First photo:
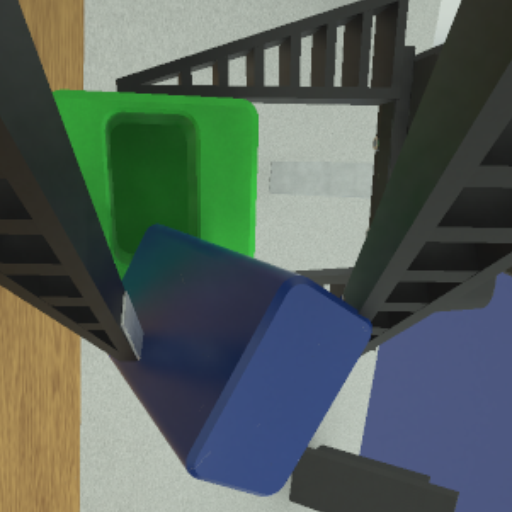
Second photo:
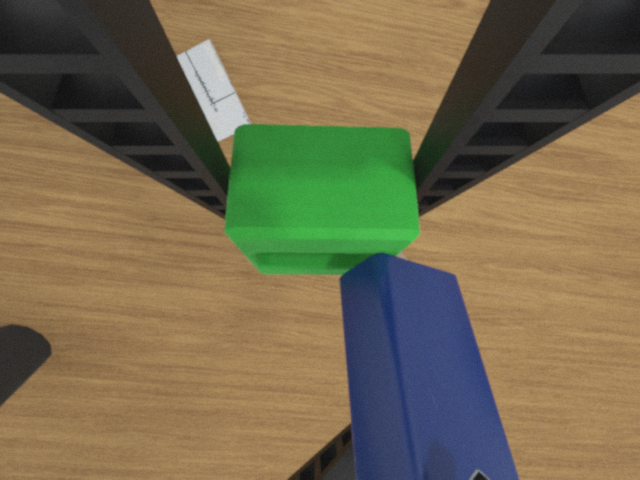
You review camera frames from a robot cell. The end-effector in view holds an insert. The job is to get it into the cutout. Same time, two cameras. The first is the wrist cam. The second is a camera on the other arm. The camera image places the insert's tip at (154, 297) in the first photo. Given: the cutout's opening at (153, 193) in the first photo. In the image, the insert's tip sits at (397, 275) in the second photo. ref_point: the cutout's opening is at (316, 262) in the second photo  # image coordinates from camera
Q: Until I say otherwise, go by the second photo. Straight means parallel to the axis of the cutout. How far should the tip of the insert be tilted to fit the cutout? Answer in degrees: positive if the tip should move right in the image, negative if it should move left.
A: +4°
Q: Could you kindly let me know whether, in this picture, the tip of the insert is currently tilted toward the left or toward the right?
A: The tip is tilted toward the left.
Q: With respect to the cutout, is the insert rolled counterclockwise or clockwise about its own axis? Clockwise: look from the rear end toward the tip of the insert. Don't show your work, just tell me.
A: Clockwise
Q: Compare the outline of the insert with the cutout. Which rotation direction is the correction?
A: Counterclockwise
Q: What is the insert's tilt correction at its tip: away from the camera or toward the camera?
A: The tip needs 15° toward the camera.
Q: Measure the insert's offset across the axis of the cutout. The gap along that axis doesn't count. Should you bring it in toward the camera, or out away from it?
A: In toward the camera
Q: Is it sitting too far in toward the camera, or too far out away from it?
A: Too far out away from it
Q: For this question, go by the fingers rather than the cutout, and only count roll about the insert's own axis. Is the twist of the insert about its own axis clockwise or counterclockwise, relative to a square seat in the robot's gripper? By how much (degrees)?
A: 31° clockwise
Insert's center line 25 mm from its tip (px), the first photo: (181, 318)
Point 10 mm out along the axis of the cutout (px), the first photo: (155, 194)
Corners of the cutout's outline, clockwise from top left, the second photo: (251, 253), (382, 254), (367, 269), (263, 268)
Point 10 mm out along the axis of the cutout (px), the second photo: (316, 289)
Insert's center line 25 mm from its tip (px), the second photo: (411, 344)
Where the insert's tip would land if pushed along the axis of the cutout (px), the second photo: (396, 263)
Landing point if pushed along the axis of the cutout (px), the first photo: (154, 294)
